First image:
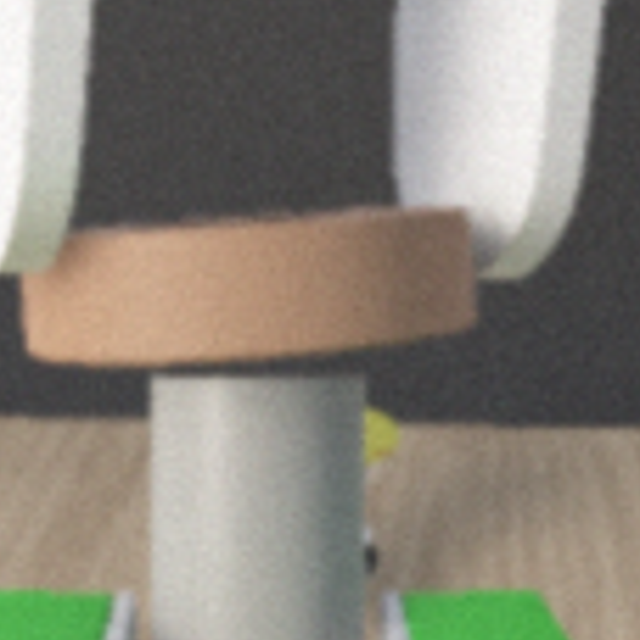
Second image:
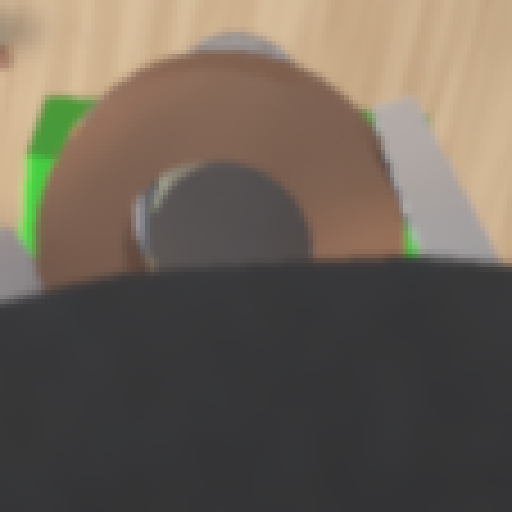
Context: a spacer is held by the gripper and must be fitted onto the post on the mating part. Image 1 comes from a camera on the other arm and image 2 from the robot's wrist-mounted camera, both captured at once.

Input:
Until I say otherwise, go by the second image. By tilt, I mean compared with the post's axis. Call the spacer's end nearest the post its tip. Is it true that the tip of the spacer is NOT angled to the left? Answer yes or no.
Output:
yes

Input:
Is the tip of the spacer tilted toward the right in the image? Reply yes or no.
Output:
yes

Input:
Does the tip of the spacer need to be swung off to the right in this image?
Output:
No.

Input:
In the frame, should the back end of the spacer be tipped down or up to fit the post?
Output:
up

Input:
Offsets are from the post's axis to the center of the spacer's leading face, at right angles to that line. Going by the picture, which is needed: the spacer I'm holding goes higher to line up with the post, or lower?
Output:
lower

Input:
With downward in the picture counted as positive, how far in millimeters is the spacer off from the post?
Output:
-2 mm
